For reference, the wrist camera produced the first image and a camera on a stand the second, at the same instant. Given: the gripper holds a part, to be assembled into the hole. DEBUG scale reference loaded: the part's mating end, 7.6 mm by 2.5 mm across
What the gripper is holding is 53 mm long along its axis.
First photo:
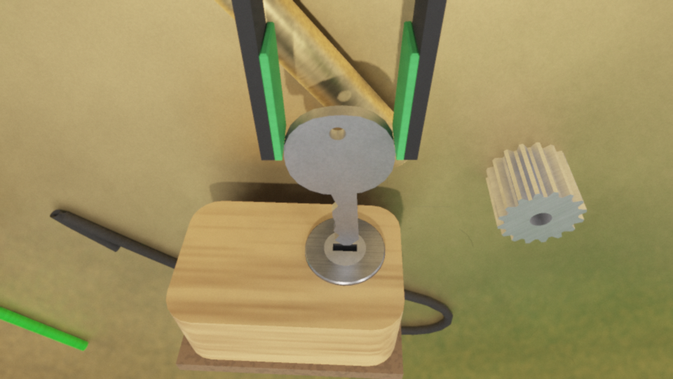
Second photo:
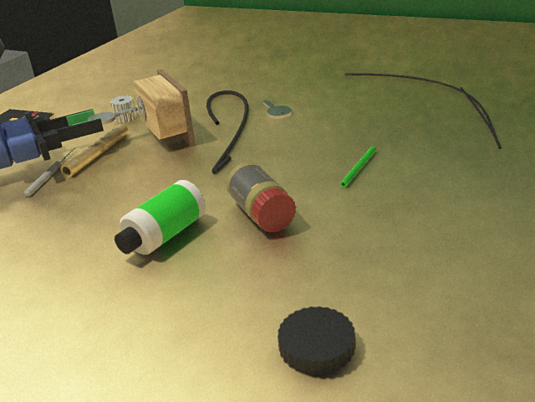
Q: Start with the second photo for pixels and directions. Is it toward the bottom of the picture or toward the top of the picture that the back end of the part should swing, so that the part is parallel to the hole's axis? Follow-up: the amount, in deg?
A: 1 degree up

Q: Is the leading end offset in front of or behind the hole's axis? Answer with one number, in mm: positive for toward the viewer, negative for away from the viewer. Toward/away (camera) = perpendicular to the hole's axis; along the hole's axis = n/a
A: 0

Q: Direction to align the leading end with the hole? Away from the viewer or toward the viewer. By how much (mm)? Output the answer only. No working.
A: 0 mm

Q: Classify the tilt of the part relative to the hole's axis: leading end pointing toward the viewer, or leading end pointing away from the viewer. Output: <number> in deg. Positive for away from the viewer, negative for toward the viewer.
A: 3

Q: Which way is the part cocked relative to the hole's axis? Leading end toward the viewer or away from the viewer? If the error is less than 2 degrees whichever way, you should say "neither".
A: away
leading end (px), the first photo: (346, 241)
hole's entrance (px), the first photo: (345, 247)
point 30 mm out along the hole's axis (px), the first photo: (345, 185)
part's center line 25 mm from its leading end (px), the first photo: (342, 189)
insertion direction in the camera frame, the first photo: [0.01, 0.66, 0.75]
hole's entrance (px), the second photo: (140, 108)
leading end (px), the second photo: (137, 108)
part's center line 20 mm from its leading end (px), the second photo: (119, 113)
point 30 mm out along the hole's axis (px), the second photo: (113, 115)
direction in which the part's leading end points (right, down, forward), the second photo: [0.85, -0.33, 0.40]
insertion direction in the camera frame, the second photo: [0.88, -0.30, 0.36]
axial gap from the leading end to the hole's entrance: 4 mm
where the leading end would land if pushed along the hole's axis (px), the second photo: (140, 107)
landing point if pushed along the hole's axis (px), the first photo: (346, 248)

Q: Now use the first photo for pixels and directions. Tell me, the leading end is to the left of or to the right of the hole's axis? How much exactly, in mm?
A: 1 mm right
